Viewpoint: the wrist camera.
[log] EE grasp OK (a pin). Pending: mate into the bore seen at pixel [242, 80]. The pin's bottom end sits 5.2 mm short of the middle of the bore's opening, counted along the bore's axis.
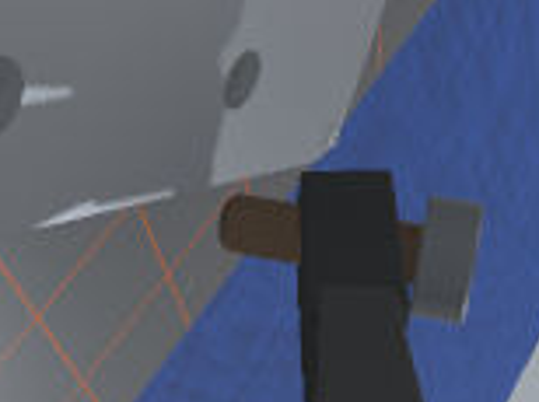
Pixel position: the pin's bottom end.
(223,221)

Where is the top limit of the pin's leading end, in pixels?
(227,200)

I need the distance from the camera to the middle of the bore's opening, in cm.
16.4 cm

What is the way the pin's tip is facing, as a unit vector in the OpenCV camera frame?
[-0.97, -0.17, 0.18]

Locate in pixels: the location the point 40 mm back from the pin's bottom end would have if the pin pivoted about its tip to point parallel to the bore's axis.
(440,331)

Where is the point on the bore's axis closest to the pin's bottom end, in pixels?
(269,92)

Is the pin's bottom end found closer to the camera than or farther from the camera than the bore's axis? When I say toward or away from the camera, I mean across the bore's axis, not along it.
Farther

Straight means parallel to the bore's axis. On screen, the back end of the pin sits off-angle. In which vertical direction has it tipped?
Up

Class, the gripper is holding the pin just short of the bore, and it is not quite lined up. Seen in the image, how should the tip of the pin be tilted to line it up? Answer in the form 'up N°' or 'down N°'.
up 16°

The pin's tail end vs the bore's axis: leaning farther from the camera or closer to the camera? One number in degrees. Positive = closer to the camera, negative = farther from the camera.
-13

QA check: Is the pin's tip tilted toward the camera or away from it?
The tip is tilted 13° toward the camera.

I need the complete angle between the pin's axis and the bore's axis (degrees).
20 deg
